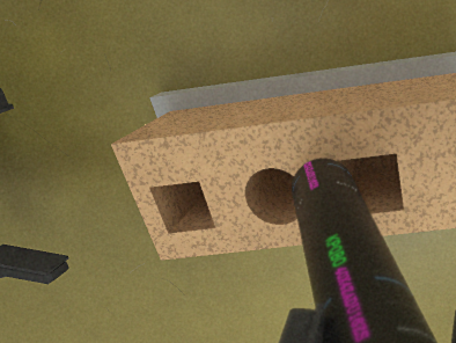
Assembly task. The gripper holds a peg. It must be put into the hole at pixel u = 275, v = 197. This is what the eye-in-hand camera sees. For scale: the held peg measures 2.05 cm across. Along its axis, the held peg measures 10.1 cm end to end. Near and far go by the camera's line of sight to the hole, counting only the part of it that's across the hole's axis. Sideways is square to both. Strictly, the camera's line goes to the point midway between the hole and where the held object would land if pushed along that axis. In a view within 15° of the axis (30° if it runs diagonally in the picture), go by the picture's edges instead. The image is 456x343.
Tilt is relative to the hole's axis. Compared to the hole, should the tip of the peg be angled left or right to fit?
Right.
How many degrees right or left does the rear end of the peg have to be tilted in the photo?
14° left.
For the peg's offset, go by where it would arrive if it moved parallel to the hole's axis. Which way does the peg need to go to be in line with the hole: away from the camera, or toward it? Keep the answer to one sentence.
It needs to go away from the camera.
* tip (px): [323, 188]
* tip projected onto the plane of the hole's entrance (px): [324, 184]
